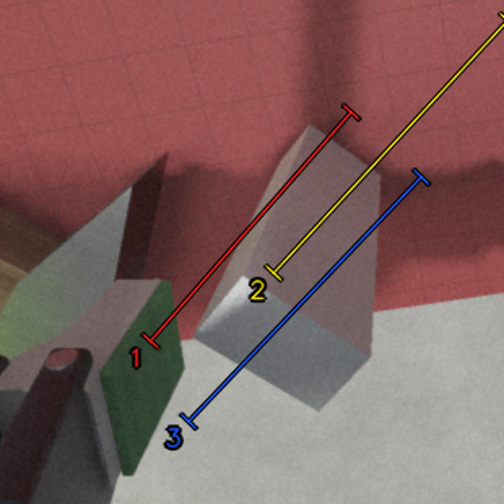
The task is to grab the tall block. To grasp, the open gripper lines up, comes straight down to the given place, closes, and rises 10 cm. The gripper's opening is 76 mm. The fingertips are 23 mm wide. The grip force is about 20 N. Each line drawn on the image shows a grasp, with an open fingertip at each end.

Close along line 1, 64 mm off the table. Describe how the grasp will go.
It's held firmly, and lifts cleanly.
